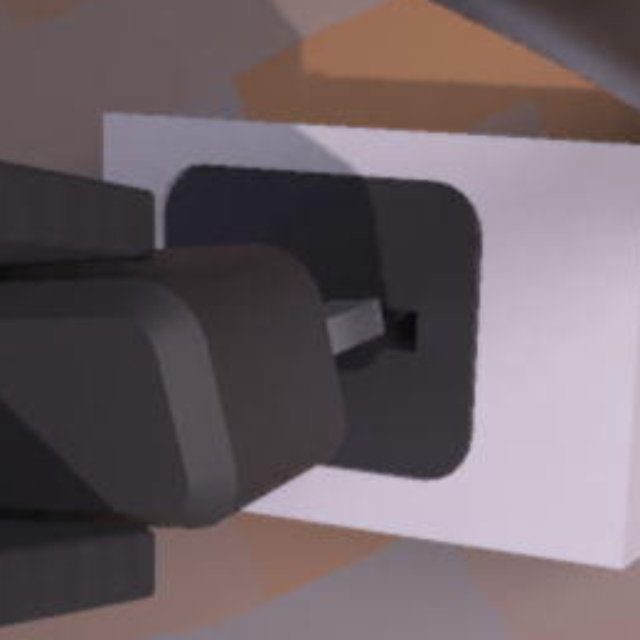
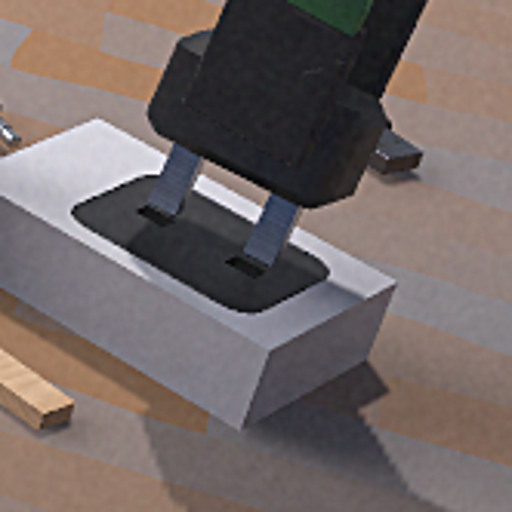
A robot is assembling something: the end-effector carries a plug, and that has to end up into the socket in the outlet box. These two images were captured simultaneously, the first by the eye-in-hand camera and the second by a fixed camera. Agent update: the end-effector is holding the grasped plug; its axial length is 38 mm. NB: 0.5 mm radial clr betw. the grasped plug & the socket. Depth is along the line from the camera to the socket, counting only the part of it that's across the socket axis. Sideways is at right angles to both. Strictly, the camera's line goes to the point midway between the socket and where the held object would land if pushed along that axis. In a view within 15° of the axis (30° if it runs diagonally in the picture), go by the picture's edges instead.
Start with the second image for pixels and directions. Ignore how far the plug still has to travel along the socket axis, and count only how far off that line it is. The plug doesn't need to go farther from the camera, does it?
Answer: Yes, it does.

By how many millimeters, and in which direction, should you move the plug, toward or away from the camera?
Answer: 1.2 mm away from the camera

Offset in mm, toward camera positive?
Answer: 1.2 mm

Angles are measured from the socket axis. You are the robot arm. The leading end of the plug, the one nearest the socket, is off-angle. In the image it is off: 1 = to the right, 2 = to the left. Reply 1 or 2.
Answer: 2

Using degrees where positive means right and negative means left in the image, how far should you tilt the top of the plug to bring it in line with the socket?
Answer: -5°

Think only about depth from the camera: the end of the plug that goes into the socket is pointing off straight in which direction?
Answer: Toward the camera

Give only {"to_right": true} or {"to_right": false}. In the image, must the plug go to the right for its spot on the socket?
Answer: {"to_right": false}

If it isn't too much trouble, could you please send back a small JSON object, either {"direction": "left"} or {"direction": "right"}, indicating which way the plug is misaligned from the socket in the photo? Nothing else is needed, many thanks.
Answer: {"direction": "right"}

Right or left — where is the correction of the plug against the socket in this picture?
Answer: Left
